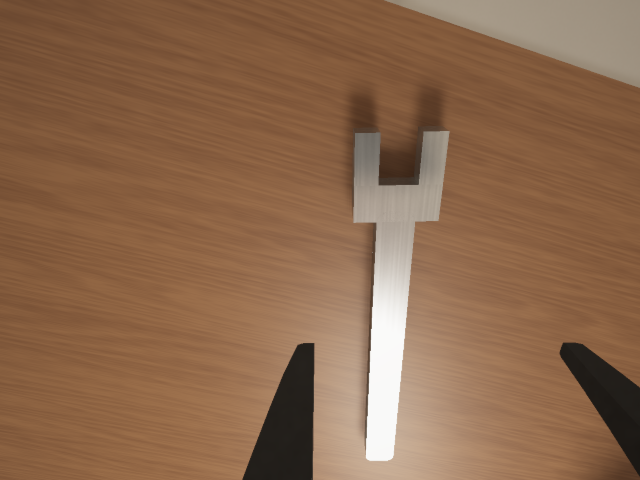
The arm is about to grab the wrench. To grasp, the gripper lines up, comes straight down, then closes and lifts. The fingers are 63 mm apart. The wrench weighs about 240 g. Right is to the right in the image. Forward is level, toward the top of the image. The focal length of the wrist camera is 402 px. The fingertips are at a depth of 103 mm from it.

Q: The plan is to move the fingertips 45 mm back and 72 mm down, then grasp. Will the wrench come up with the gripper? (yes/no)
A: yes
